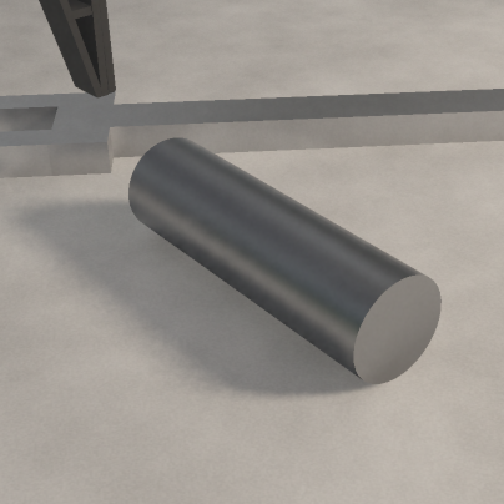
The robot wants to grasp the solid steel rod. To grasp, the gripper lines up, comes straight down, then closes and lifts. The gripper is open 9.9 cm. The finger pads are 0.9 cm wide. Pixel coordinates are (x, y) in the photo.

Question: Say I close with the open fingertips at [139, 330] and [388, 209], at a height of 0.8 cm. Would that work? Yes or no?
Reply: Yes
